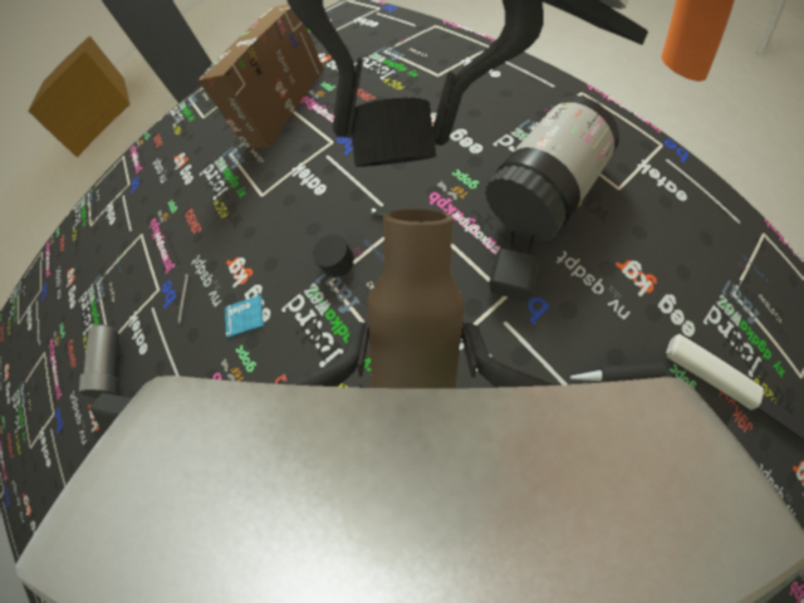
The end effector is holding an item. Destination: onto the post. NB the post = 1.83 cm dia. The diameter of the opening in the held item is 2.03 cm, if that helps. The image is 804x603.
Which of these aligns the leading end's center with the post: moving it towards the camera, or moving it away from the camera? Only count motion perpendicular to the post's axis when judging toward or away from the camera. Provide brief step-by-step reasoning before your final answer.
Leading end at (395, 161), post at (418, 215)
Gap along the axis ≈ 13.0 mm
Pushed straight on, it lands at (395, 203)
Its miss has a component of 12.0 px away from the camera
Scale that way ≈ 0.68 px/mm
Offset = 12.0 / 0.68 = 17.6 mm
Answer: Towards
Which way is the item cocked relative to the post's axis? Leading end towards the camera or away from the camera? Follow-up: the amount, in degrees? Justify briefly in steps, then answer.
If it were straight, the item would be seen about 86° from end-on
It's seen about 94° from end-on
Its rear end leans 94 - 86 = 8° away from the camera, so its leading end points towards the camera
Answer: Towards, 8°
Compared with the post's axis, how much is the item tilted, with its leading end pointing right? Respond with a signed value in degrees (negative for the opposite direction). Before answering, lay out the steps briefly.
Leading end at (395, 161)
10 mm back along its center line: (391, 129)
If it were straight, that would be at (396, 128)
The difference has a component of 4.5 px left
At about 3.37 px/mm, that's 4.5 / 3.37 = 1.3 mm
Its rear end leans asin(1.3 / 10) = 7° that way, so its leading end points right
Answer: 7
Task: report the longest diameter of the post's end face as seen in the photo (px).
70 px
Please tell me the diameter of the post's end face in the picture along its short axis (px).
15 px
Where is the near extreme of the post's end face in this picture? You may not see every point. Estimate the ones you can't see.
(419, 223)
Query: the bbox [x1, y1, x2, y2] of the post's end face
[383, 208, 453, 223]
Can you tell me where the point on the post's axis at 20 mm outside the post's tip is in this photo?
(419, 139)
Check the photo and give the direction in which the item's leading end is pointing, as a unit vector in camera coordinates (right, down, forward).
[0.12, 0.94, 0.31]
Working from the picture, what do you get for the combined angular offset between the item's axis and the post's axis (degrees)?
11°
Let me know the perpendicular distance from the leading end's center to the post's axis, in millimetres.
18.8 mm
